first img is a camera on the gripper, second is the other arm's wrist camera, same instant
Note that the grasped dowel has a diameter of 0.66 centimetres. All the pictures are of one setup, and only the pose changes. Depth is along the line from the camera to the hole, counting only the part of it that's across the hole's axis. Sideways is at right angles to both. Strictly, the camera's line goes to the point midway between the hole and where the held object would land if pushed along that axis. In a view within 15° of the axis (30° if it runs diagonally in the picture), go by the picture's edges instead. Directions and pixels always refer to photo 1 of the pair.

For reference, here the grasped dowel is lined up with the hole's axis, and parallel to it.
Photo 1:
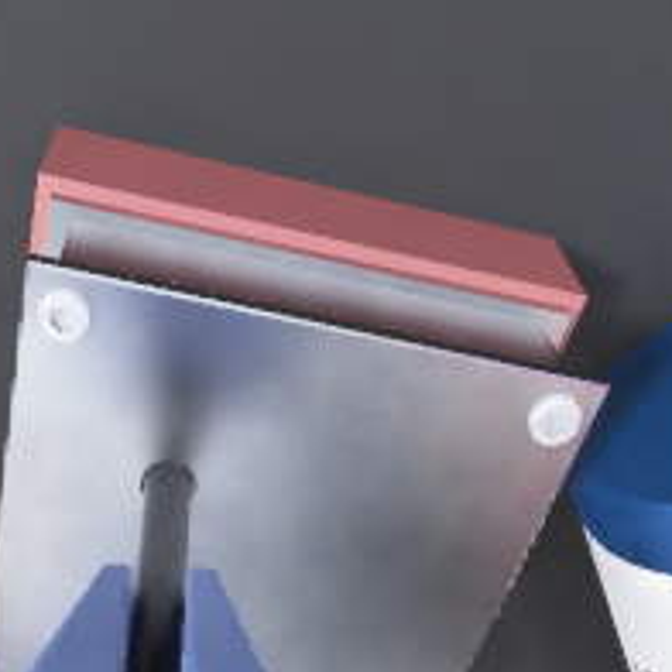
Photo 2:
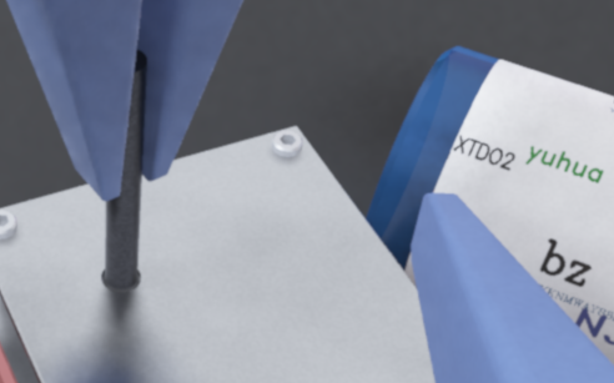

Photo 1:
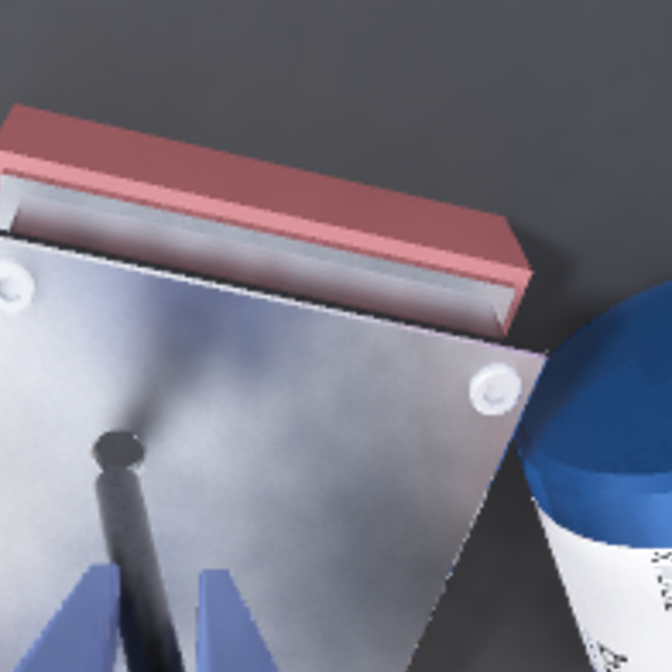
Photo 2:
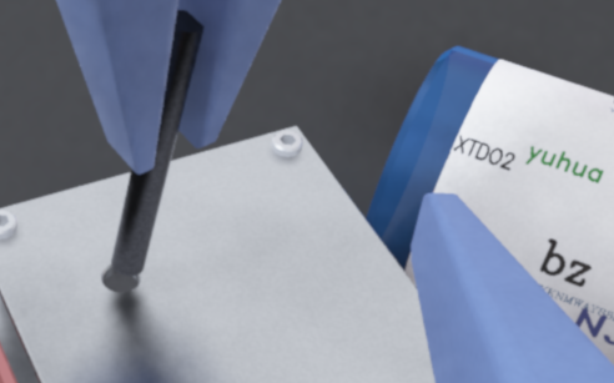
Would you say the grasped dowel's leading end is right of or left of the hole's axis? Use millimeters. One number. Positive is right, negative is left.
0.4
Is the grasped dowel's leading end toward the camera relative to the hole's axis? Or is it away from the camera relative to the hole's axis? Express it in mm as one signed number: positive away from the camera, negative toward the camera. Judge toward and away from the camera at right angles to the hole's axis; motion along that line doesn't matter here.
1.8
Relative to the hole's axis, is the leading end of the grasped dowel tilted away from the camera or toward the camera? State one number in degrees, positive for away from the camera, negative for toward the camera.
2
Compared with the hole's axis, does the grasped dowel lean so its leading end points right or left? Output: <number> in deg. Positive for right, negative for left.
-10
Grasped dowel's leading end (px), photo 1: (117, 486)
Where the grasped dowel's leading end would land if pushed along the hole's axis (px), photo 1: (120, 466)

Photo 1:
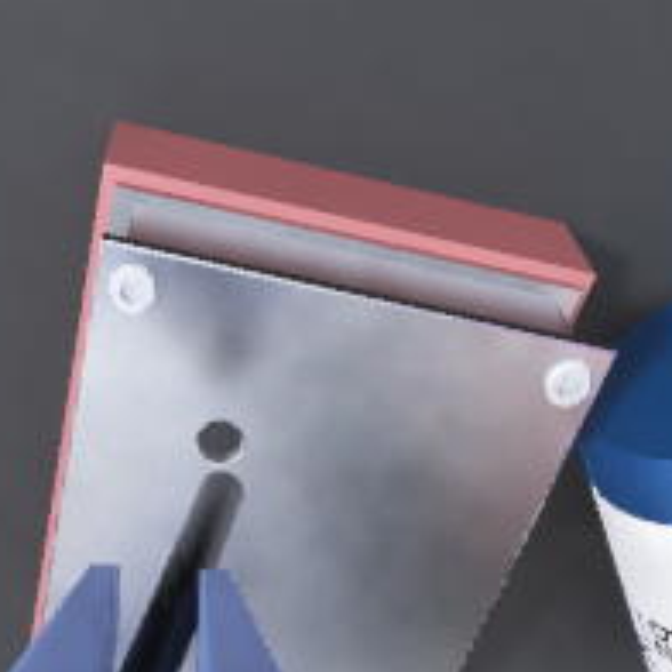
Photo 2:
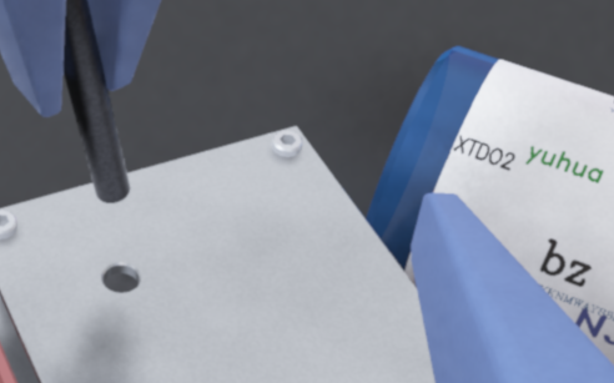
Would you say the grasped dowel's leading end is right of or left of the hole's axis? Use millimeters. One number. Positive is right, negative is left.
0.4
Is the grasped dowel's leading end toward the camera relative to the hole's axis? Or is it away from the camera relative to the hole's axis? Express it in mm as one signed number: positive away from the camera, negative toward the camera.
-4.0
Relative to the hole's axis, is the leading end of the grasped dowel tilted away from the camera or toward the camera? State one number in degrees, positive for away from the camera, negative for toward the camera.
1
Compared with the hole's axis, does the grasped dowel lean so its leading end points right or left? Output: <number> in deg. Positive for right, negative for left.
11
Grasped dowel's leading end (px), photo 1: (221, 491)
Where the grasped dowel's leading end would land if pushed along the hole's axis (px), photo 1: (222, 420)

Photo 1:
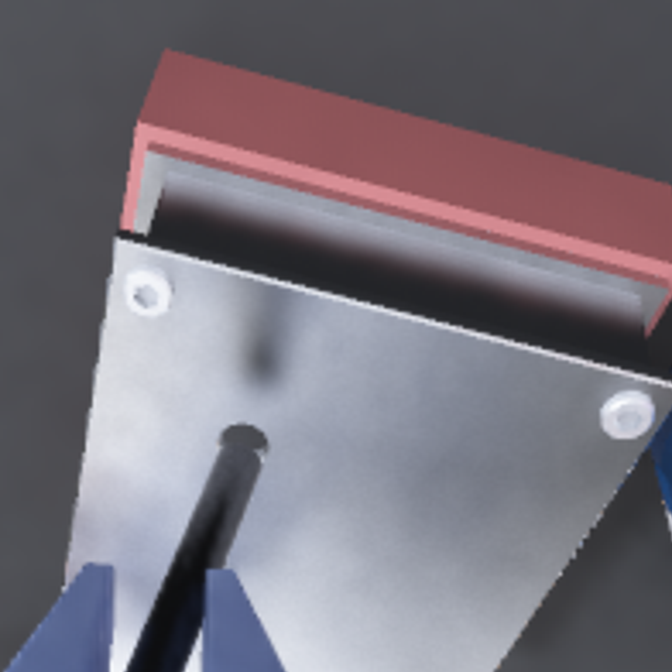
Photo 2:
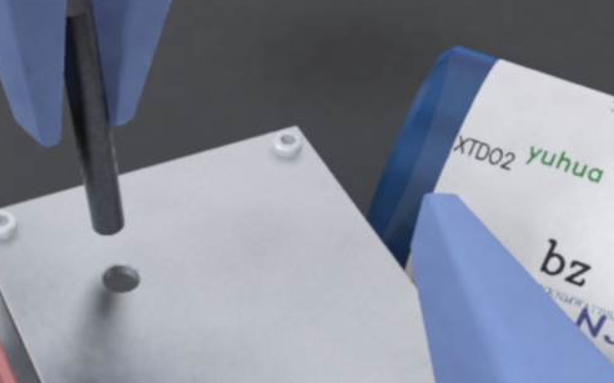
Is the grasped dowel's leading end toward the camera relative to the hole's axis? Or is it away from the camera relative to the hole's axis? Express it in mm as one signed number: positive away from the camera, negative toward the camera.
-5.7
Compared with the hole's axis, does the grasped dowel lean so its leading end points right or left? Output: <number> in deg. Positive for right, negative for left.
8
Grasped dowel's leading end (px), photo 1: (239, 462)
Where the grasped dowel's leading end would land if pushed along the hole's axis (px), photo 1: (248, 415)

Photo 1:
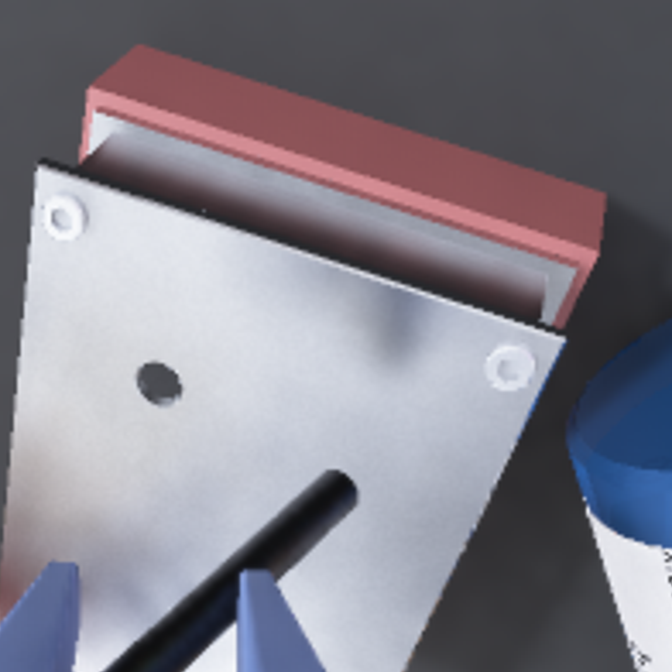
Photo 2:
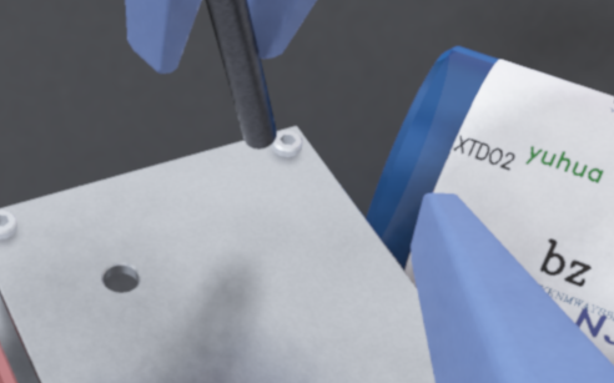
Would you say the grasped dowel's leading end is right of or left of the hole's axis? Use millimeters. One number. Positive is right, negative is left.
30.2
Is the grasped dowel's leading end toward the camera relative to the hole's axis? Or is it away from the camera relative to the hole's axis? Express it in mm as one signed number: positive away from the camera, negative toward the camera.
-12.9
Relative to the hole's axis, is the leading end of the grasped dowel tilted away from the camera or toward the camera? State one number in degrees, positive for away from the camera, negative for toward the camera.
-12
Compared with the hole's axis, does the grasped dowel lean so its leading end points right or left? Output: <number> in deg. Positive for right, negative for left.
18
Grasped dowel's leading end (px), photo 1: (338, 490)
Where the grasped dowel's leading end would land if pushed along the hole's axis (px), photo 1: (367, 413)
